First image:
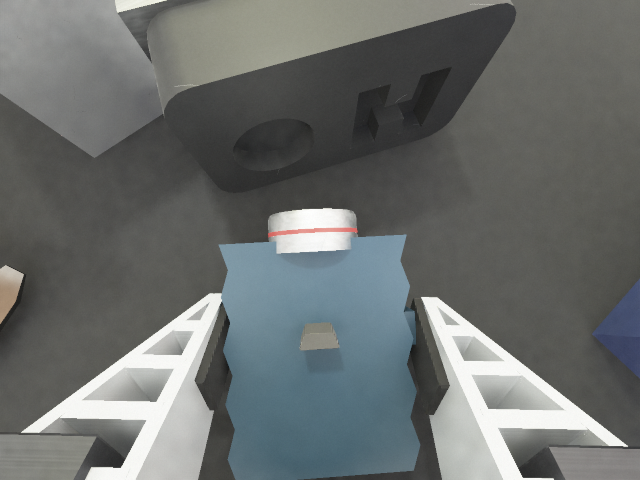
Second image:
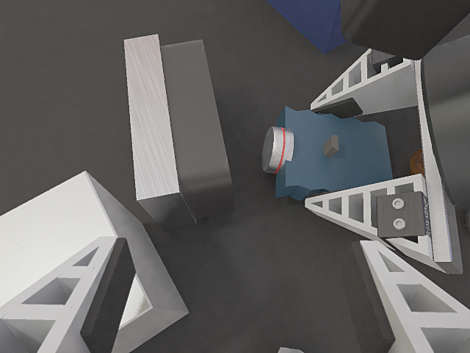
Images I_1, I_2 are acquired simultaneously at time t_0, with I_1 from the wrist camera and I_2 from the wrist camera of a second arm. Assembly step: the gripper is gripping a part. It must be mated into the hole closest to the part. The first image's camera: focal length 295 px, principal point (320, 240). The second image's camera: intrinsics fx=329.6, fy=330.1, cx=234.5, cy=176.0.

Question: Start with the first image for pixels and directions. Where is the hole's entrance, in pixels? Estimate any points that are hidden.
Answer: (275, 147)
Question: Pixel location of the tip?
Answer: (311, 214)
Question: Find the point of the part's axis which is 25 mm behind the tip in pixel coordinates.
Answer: (316, 304)
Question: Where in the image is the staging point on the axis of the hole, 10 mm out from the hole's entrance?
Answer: (284, 177)
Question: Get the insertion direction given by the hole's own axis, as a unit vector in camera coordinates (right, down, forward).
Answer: [-0.31, -0.92, 0.24]
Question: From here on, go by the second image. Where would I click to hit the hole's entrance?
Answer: (226, 163)
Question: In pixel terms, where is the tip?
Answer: (267, 149)
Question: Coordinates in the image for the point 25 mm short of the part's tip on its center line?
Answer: (312, 155)
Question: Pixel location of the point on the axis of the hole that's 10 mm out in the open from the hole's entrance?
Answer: (244, 159)
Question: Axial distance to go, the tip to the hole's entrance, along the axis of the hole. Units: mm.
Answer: 23 mm
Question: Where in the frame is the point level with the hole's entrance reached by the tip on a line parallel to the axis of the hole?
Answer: (224, 157)
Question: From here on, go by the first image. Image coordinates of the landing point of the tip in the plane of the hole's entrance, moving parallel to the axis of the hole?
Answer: (288, 145)
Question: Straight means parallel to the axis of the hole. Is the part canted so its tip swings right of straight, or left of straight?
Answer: Right
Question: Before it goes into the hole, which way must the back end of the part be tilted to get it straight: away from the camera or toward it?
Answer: The back end must be tilted 12.1° toward the camera.
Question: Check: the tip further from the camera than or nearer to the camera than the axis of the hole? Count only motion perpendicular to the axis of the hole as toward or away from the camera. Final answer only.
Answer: Further
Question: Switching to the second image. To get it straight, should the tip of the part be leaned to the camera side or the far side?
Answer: Lean it 4.8° to the far side.
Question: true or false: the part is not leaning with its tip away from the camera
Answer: true
